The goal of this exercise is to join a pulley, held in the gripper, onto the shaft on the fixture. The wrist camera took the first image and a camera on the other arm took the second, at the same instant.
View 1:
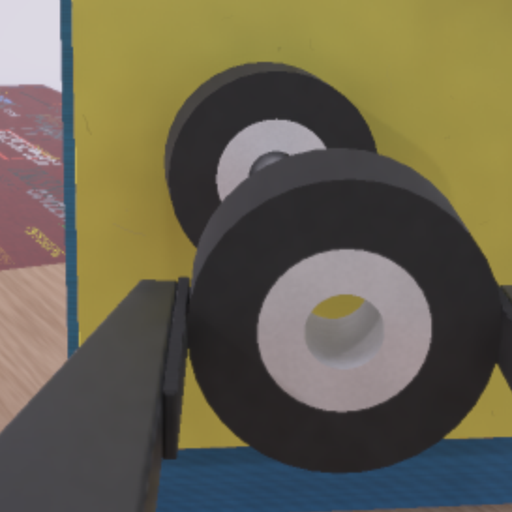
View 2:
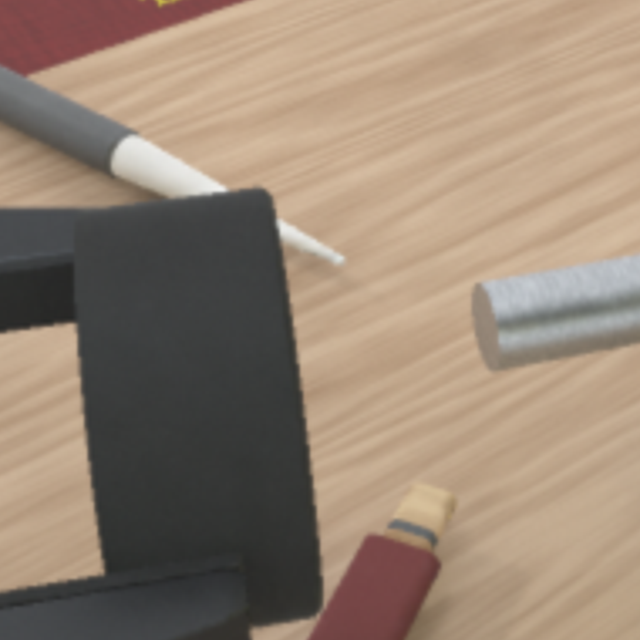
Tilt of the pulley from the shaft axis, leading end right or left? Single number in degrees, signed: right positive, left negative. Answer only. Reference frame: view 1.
6
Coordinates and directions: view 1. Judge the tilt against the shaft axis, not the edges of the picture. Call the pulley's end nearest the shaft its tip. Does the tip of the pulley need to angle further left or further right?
Further left
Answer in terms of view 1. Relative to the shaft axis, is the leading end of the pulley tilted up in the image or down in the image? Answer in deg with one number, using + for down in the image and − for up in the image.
-3
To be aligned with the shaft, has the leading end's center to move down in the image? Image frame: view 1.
No
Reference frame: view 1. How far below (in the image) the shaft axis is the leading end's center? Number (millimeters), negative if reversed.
4.3
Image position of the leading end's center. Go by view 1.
(333, 285)
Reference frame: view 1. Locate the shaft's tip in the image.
(309, 225)
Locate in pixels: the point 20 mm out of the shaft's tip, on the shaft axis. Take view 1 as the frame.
(332, 257)
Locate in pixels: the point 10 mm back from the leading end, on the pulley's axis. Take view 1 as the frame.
(339, 308)
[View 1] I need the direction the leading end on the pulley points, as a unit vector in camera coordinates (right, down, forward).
[-0.01, -0.29, 0.96]
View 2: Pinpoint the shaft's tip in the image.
(485, 327)
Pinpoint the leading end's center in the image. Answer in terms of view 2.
(295, 396)
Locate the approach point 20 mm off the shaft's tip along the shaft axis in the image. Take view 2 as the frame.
(292, 363)
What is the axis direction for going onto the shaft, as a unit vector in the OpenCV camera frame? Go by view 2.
[0.95, -0.13, 0.30]
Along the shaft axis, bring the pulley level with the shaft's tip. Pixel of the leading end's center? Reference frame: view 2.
(484, 360)
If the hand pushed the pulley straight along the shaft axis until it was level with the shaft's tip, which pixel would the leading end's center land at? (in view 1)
(310, 250)
